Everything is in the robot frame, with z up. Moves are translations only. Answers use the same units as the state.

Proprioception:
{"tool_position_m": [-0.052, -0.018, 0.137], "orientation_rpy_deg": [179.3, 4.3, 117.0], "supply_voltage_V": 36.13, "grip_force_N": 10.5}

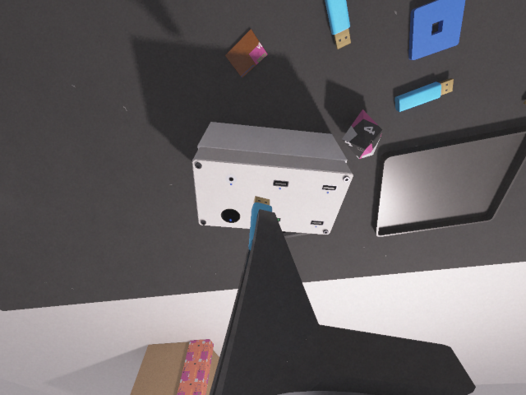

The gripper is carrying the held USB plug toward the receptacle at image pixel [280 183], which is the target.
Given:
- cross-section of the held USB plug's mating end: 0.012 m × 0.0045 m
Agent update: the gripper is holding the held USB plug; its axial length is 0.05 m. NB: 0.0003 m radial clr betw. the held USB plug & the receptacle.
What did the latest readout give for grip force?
10.5 N
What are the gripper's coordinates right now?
[-0.052, -0.018, 0.137]
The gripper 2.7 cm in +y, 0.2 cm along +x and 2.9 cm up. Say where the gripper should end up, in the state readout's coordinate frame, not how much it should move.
[-0.050, 0.009, 0.166]
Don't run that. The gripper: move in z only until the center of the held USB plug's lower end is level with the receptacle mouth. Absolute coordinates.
[-0.052, -0.018, 0.111]
